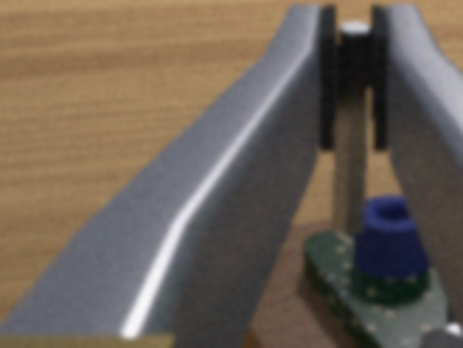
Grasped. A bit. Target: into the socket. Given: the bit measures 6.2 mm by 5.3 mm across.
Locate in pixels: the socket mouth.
(393, 211)
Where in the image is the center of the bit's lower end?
(348, 227)
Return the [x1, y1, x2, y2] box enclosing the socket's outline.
[376, 203, 410, 220]
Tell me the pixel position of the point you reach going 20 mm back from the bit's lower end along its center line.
(352, 112)
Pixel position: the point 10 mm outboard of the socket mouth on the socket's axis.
(394, 156)
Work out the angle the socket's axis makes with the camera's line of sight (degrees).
65.2°
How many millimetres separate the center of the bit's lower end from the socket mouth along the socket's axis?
1 mm
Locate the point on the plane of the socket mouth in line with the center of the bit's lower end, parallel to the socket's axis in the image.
(348, 235)
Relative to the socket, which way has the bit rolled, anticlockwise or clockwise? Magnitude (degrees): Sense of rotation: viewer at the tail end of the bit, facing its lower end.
Hard to tell from this view: probably between 32.0° clockwise and 5.0° anticlockwise. A closer look or another angle would help.
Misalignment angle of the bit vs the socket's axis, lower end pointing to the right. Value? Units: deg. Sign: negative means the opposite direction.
-1.4
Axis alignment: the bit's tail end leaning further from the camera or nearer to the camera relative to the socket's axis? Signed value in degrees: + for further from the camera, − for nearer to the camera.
-1.4
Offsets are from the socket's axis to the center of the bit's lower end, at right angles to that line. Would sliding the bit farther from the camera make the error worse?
No
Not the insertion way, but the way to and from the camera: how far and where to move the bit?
9 mm farther from the camera
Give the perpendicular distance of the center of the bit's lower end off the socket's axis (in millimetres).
12 mm
